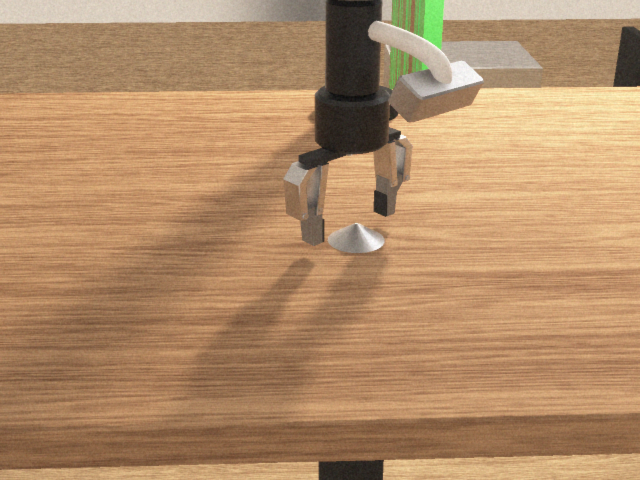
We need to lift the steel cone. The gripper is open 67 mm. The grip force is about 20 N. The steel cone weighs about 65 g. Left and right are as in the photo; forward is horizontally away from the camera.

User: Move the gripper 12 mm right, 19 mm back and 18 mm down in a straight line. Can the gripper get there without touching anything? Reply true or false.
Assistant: false
